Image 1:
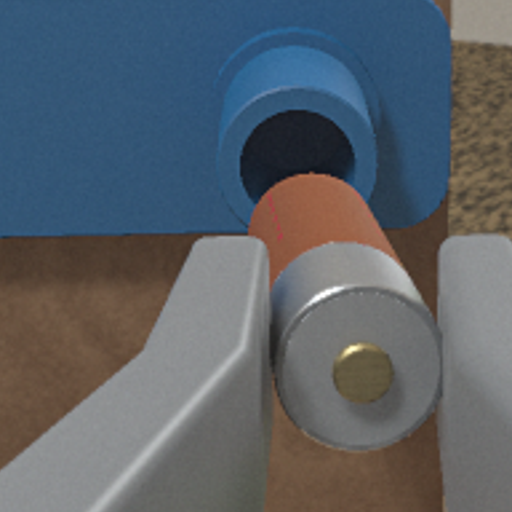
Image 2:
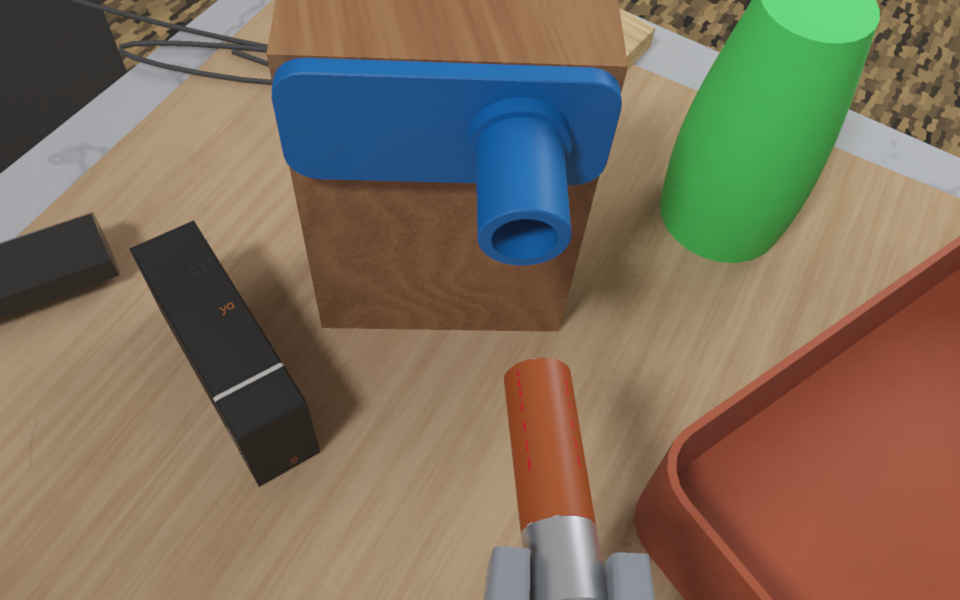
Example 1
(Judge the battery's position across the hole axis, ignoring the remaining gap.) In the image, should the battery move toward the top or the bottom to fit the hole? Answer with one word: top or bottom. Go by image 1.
bottom

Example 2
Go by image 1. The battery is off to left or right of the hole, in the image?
Right

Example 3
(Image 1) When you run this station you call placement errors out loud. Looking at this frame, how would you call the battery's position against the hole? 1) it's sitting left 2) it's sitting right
2

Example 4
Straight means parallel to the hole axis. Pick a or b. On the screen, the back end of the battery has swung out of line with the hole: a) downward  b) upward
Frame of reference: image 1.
b

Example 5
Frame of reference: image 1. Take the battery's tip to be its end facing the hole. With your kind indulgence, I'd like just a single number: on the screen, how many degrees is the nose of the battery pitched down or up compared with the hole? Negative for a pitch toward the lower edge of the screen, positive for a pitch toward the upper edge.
-5°

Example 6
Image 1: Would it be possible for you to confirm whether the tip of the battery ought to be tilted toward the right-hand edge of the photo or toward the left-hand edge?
It ought to be tilted toward the right-hand edge.

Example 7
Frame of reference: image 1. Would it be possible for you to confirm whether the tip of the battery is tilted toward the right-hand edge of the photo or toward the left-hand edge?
It is tilted toward the left-hand edge.
